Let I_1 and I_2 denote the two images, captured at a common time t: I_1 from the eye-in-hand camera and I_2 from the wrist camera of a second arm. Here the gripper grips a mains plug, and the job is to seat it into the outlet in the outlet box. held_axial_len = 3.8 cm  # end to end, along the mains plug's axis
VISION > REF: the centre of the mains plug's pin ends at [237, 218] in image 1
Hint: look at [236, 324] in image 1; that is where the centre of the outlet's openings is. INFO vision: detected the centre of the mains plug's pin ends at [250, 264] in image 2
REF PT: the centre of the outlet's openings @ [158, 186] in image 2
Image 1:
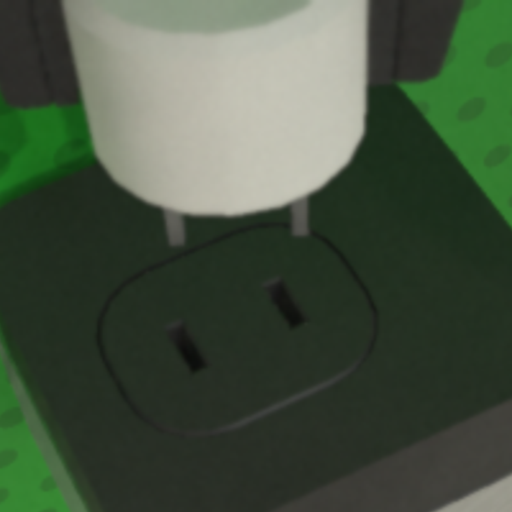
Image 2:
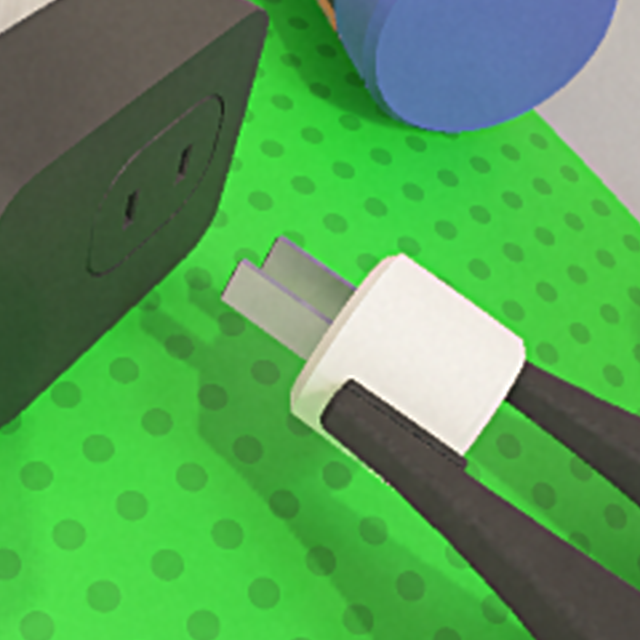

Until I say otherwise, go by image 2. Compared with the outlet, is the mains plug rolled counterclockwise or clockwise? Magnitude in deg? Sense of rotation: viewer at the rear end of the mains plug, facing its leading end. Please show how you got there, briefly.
Across its leading end, its midline runs from [241, 282] to [260, 246]
Matched to the outlet, that would run from [245, 278] to [255, 250]
So it's rolled about 23° clockwise
So: clockwise, 23 degrees

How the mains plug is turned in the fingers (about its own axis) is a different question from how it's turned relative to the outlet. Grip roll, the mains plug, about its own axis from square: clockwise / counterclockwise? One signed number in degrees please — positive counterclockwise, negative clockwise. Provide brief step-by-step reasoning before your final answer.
Across its leading end, its midline runs from [241, 282] to [260, 246]
Square in the fingers, that would run from [241, 282] to [260, 246]
So it's rolled about 0°
So: 0

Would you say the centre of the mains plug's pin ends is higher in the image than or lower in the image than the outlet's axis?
lower

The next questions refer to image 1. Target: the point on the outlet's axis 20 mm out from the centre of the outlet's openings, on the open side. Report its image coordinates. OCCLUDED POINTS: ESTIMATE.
[224, 216]

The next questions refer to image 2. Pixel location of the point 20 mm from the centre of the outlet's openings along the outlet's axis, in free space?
[270, 263]

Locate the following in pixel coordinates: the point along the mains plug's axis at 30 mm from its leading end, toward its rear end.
[427, 392]

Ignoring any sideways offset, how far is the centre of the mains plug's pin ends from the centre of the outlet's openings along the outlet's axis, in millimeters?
17.8 mm

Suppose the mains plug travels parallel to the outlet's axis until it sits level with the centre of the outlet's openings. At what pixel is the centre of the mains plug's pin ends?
[150, 195]

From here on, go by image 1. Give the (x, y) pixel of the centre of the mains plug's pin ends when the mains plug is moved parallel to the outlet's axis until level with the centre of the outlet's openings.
[246, 313]
